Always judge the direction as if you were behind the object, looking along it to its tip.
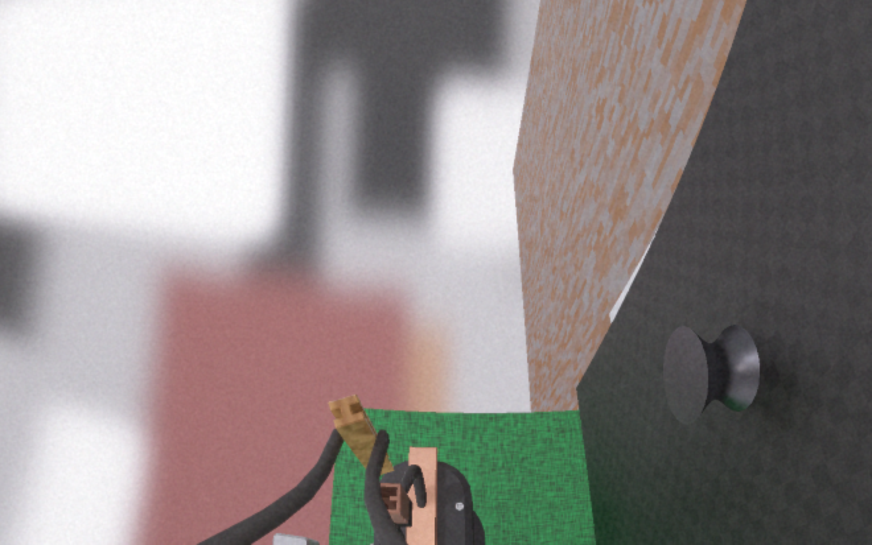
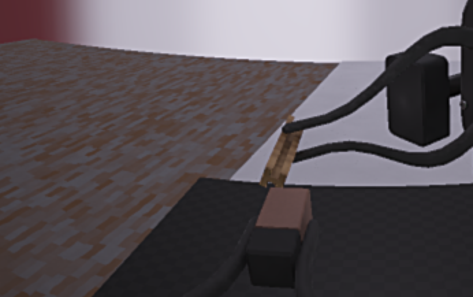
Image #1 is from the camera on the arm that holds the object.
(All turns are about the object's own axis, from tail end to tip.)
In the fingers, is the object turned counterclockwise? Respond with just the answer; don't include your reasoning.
yes

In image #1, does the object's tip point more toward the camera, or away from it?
away
